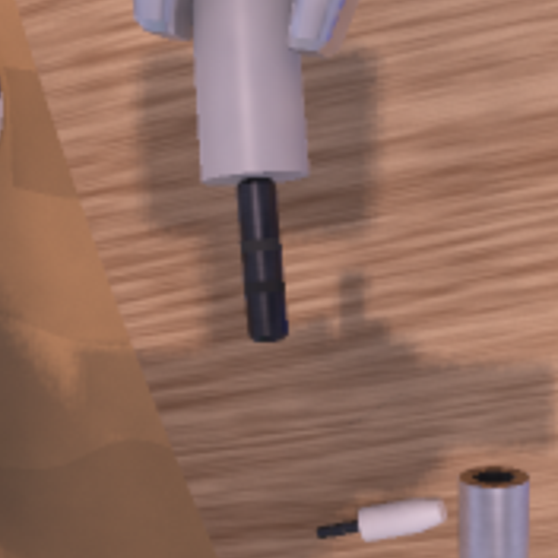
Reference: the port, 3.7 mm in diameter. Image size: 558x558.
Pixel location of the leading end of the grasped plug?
(269,341)

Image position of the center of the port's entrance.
(494,477)

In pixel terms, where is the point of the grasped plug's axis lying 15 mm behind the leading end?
(254,167)

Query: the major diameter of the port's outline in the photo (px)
43

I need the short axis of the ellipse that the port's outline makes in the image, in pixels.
13

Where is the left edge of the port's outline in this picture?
(472,477)

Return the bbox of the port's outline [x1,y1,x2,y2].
[472, 471, 515, 483]

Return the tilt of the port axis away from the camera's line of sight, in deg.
72

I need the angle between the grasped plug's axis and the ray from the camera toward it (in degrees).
89

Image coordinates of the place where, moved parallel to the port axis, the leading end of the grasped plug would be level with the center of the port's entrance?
(273,475)

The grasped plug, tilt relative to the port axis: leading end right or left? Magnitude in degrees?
5° right

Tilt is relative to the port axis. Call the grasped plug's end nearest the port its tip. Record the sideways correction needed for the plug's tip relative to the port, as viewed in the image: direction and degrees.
Left, 5°

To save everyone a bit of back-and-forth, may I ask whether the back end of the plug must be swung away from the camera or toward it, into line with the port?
Toward
